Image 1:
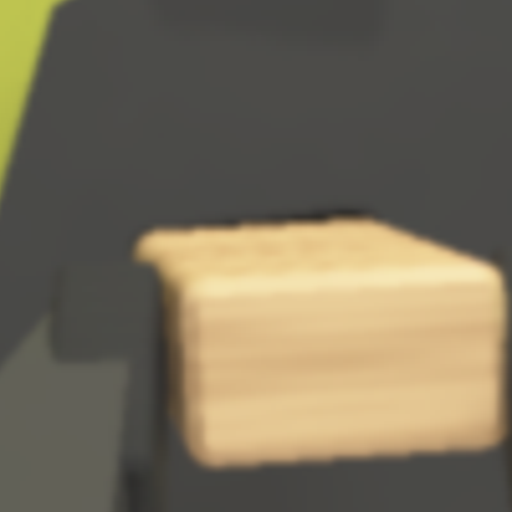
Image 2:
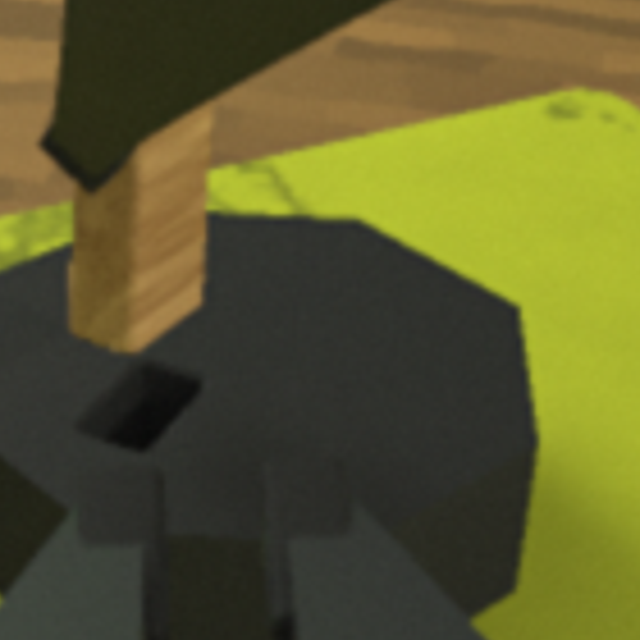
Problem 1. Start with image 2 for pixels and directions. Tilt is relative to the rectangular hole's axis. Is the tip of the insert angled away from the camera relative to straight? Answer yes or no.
no
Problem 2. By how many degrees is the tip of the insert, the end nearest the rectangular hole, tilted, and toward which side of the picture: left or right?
2° to the left
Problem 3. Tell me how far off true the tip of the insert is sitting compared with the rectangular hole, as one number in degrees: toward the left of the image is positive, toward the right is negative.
2°
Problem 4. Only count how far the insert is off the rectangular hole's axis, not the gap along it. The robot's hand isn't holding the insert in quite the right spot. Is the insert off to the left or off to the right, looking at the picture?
It's off to the left.
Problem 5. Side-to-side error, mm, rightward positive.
-0.8 mm
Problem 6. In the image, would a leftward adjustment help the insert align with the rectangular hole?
No
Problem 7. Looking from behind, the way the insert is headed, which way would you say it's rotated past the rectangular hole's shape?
Clockwise.
